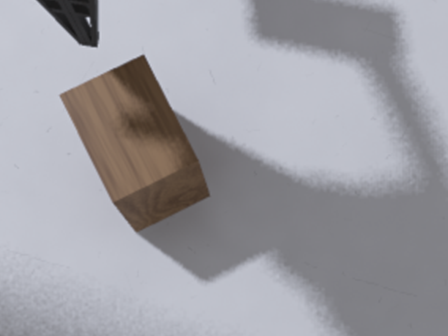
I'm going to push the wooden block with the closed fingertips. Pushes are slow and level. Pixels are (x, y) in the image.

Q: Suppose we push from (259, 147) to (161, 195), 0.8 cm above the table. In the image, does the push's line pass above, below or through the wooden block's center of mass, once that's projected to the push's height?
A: Below it

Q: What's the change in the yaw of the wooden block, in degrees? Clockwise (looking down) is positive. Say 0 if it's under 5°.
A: 44
